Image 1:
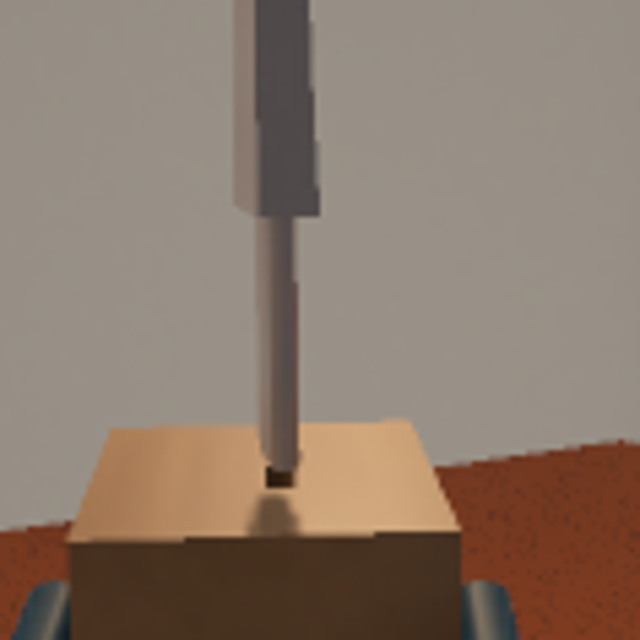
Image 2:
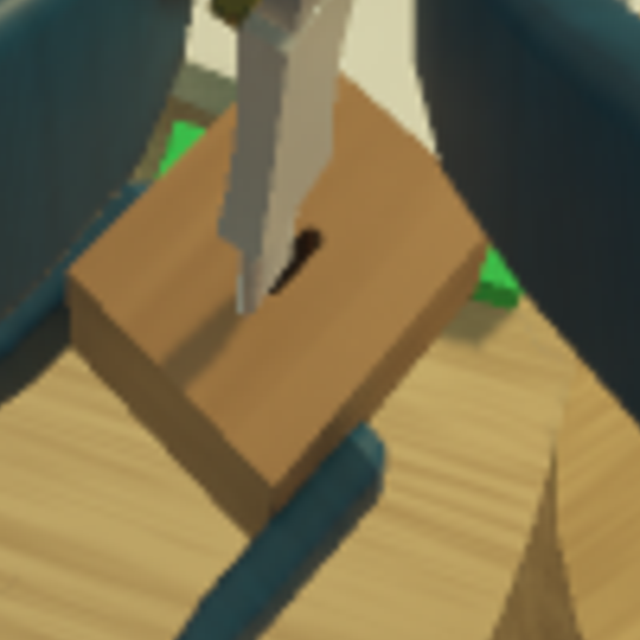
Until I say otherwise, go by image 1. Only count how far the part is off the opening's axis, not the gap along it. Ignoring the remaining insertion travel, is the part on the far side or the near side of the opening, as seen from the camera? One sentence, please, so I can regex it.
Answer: It is on the near side.
